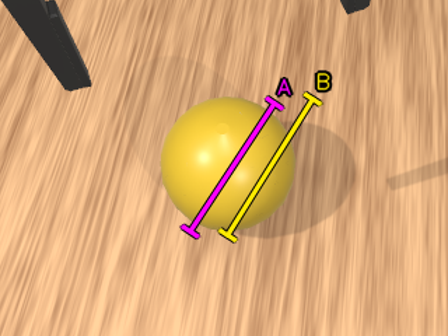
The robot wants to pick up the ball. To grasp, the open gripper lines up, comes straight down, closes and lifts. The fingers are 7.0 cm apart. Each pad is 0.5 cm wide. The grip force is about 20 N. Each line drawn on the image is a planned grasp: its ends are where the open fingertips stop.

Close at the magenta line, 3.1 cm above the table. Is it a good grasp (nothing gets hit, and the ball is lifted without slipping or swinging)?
Yes
